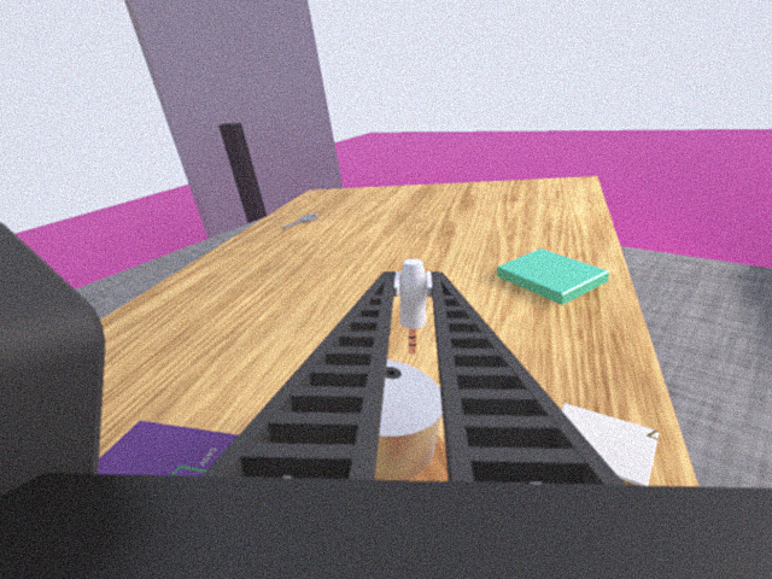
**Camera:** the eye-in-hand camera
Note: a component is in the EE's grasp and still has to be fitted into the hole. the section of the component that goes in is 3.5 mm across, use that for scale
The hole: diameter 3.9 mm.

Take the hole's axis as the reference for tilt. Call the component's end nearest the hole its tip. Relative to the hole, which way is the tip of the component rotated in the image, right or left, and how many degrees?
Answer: Right, 7.9 degrees

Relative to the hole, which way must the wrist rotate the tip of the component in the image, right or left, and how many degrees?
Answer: Left, 7.9 degrees

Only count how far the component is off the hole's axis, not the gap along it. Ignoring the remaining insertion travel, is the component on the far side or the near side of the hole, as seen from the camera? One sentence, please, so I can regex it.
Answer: It is on the near side.

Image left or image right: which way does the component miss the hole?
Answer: Image right

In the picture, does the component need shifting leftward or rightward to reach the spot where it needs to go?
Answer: It needs shifting leftward.
